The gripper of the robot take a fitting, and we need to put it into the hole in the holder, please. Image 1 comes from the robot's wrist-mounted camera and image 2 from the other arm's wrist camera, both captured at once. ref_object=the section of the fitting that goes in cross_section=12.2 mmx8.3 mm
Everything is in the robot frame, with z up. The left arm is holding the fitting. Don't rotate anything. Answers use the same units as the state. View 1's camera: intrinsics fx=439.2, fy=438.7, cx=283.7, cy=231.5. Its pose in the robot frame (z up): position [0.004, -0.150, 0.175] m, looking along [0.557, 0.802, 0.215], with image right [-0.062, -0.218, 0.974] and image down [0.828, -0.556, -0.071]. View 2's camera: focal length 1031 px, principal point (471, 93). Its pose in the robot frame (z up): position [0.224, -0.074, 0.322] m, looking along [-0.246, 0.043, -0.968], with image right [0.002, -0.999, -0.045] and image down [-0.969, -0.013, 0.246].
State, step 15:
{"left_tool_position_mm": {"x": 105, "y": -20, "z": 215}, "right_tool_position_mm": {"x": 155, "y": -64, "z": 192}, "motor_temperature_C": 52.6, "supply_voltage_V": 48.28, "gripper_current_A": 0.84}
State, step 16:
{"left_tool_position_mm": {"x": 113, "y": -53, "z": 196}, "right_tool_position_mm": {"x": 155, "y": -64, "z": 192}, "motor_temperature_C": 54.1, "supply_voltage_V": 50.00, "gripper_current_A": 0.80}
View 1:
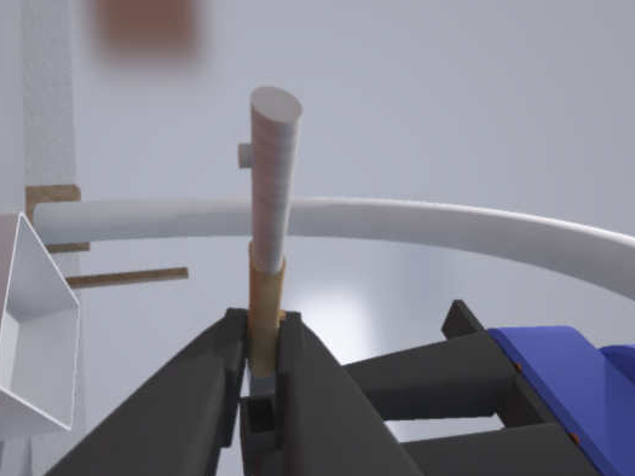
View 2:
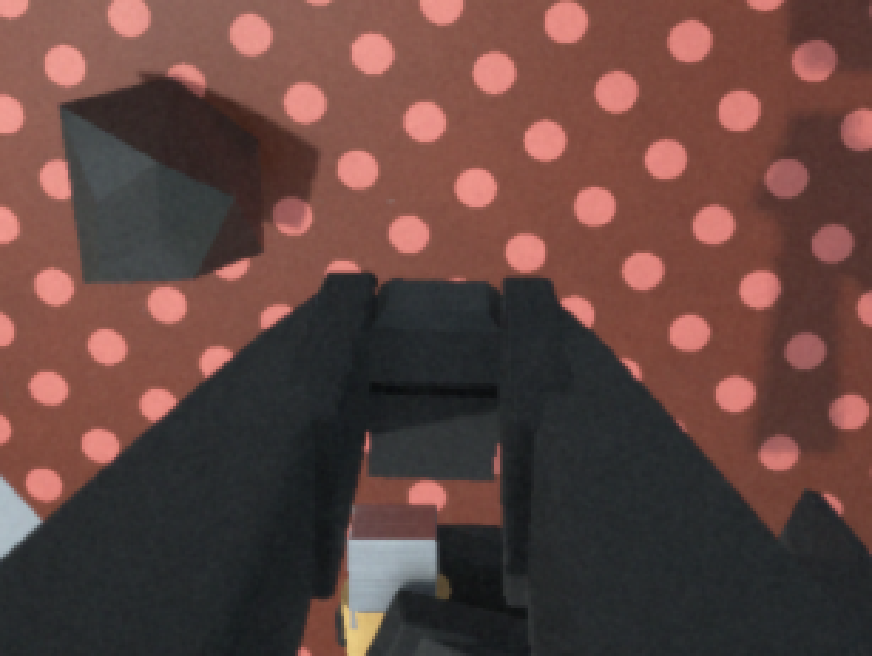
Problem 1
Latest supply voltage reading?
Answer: 50.00 V
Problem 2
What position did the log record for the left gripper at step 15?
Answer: {"x": 105, "y": -20, "z": 215}
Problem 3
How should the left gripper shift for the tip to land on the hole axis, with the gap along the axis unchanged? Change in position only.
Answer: {"x": 0, "y": -5, "z": 0}
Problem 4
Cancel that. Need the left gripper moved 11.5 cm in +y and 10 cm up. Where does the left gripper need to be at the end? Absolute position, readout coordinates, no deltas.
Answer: {"x": 113, "y": 62, "z": 296}
